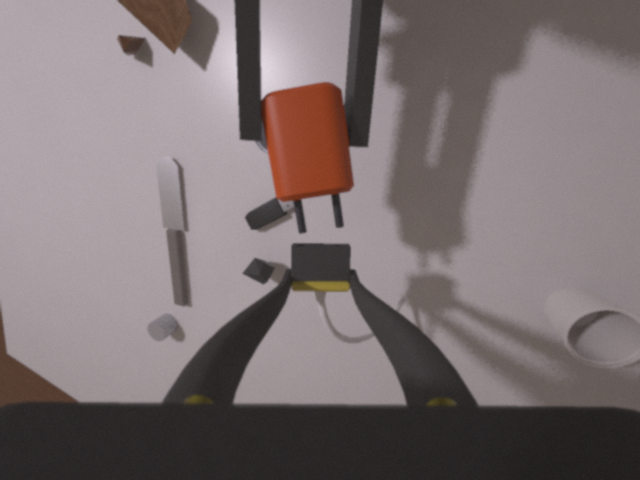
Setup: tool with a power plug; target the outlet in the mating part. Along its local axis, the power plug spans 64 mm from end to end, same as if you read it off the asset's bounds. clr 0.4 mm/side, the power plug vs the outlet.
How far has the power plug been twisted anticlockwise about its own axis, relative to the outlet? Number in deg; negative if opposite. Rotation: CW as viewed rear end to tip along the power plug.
-1.9
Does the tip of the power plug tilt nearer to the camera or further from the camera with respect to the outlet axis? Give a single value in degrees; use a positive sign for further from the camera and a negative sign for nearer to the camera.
-0.1
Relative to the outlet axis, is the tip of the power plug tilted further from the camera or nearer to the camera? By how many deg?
Nearer, 0.1°
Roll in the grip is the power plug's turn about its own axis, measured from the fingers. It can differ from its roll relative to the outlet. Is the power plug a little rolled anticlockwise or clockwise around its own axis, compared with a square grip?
Clockwise
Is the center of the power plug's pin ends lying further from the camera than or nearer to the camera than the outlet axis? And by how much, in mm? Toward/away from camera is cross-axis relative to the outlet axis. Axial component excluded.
Unclear from this view: somewhere between 5.0 mm nearer and 8.0 mm further. A closer look or another angle would help.
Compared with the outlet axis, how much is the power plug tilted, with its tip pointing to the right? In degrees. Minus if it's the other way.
9.2
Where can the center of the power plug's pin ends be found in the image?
(321, 230)
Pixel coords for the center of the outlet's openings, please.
(320, 245)
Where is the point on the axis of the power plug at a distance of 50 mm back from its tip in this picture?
(305, 127)
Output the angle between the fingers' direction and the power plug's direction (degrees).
14.8°
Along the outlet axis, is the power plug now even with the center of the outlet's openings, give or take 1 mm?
No
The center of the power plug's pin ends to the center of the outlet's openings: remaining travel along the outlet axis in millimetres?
8.2 mm
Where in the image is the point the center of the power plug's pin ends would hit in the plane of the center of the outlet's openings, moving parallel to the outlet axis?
(321, 246)
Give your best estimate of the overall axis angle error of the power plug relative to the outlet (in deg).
9.2°
